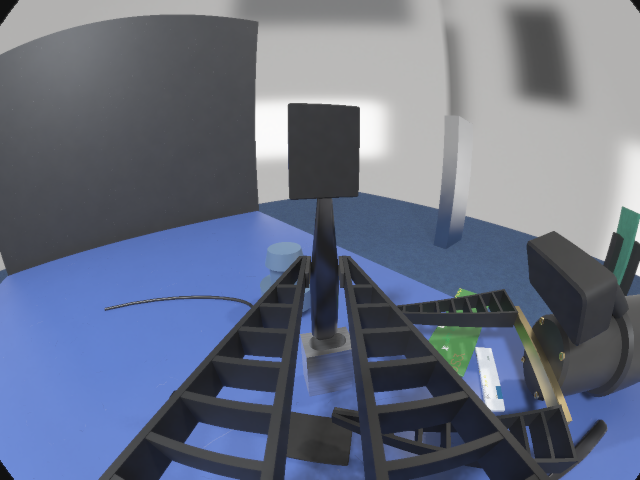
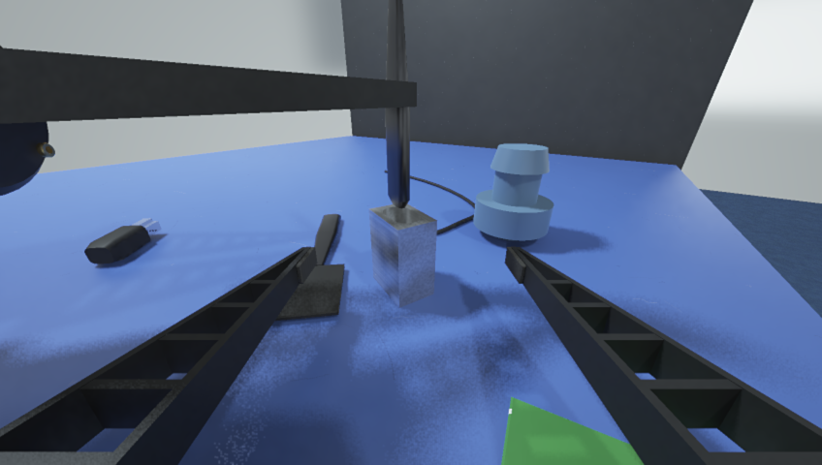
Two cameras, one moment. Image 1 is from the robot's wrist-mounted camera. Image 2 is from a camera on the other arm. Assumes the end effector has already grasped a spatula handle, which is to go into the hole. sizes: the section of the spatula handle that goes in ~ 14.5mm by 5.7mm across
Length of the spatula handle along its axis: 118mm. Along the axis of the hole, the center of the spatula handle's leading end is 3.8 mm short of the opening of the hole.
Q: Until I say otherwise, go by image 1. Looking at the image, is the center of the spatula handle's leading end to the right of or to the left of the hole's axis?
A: left
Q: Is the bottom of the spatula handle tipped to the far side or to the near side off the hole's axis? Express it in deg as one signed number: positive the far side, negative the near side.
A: 0
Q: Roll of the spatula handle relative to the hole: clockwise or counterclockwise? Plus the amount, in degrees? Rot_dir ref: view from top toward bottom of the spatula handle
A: 0°
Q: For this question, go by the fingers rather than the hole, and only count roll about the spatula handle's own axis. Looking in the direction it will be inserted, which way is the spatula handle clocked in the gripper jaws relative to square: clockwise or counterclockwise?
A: Counterclockwise
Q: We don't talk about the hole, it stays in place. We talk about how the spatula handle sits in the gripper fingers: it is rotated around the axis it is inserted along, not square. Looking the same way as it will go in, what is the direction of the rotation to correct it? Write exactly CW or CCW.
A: CW
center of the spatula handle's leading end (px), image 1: [324, 337]
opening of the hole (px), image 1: [327, 341]
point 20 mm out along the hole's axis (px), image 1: [327, 314]
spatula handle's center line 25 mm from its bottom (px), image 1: [324, 301]
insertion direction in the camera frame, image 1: [0.00, 0.93, 0.36]
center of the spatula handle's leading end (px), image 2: [398, 205]
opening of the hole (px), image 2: [401, 214]
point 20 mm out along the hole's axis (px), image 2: [400, 170]
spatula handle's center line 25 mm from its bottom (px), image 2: [397, 149]
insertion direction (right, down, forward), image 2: [0.00, 0.90, 0.43]
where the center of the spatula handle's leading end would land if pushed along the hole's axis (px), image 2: [398, 213]
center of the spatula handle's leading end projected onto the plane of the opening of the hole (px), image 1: [324, 342]
